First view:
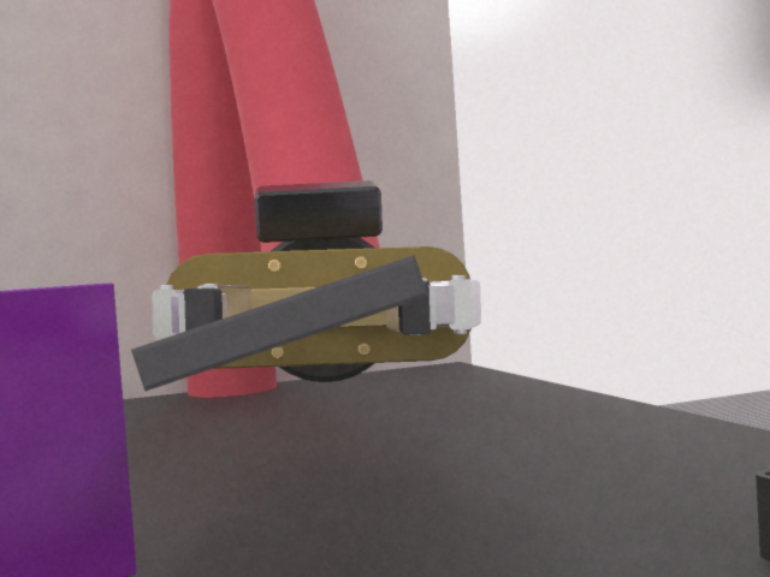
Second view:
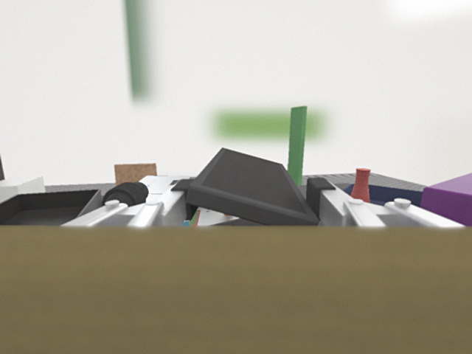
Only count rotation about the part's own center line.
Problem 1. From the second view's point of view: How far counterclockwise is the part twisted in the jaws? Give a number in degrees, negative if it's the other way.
-17

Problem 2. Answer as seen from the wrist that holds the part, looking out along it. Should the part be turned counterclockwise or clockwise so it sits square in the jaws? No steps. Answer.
counterclockwise

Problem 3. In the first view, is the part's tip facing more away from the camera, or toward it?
toward

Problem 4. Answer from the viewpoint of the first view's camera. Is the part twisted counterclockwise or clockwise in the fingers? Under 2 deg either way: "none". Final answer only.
counterclockwise
